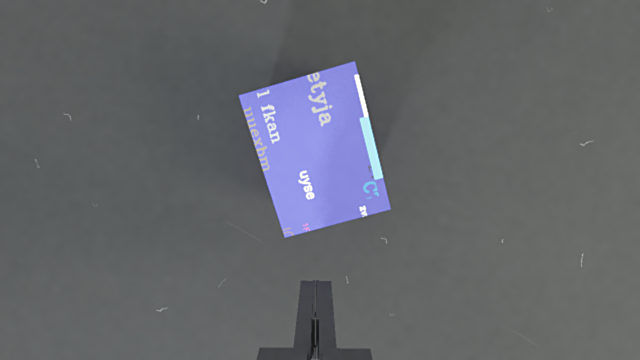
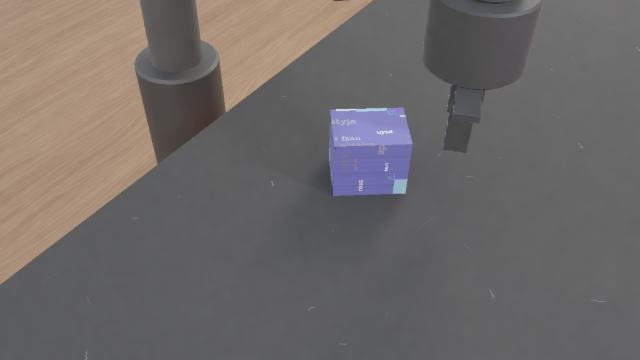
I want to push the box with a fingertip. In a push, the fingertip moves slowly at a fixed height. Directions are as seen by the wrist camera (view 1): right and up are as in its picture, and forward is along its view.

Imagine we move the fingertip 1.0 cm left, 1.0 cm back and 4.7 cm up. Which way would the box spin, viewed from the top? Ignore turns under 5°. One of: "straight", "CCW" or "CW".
CW

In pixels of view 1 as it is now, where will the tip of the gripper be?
(293, 205)

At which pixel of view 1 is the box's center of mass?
(317, 148)

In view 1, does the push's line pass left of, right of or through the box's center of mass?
Left of it

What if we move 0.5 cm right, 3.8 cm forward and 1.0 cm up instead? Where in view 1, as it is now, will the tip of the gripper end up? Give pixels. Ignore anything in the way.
(324, 257)
